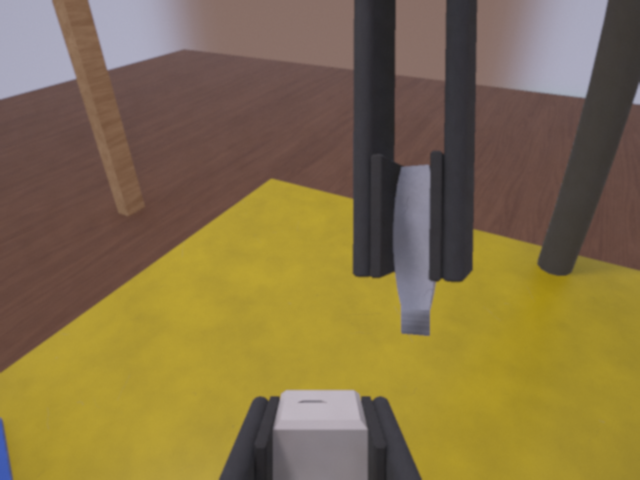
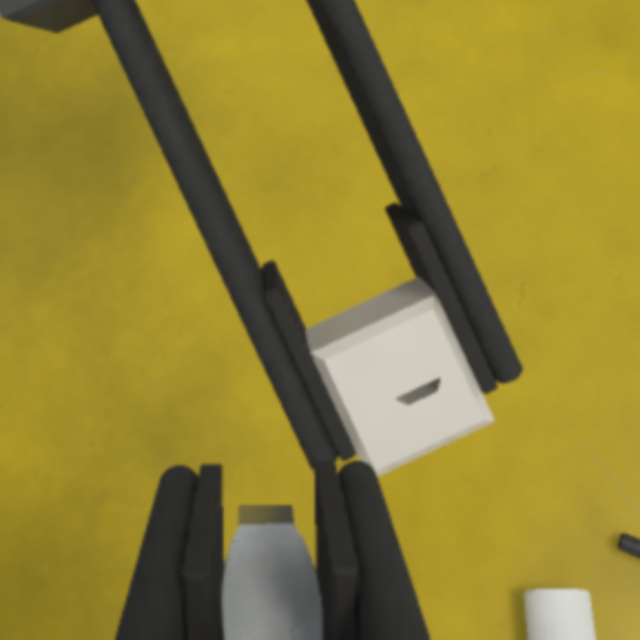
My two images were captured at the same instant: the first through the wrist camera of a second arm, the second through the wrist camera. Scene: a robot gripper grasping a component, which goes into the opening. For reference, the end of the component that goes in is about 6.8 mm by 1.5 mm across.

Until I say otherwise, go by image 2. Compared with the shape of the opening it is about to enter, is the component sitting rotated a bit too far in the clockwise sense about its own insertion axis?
Yes
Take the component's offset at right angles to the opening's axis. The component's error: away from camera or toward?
Away from the camera.
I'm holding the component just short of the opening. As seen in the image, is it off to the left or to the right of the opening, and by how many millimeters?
To the left, 24.2 mm
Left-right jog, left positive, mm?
-24.2 mm
